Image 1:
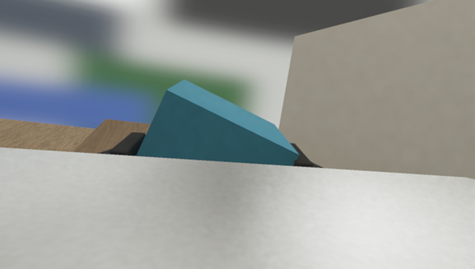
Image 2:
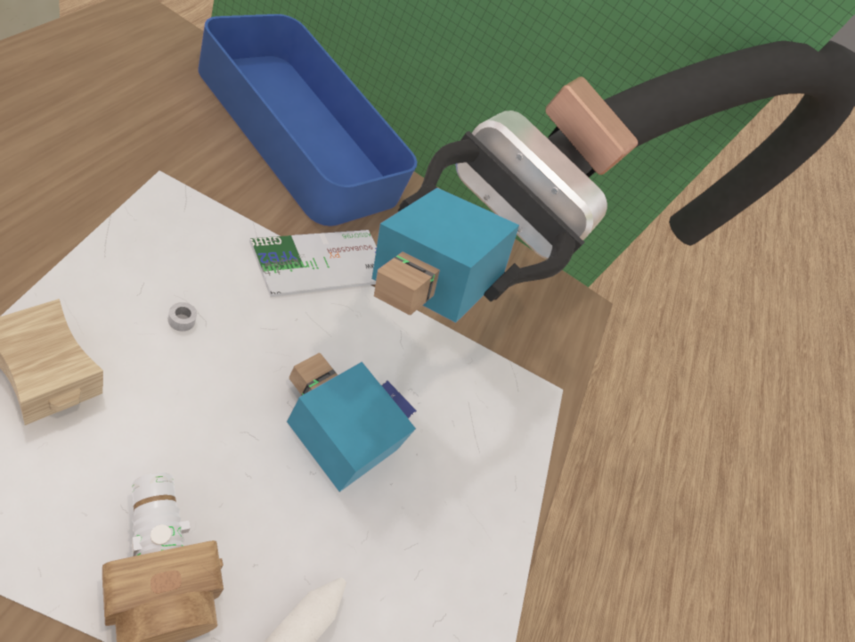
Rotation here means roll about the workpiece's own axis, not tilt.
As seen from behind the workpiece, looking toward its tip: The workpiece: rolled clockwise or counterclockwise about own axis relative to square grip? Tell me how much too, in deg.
22° clockwise
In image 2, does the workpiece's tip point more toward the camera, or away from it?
Toward
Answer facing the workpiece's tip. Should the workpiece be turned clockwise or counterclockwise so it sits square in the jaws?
Clockwise
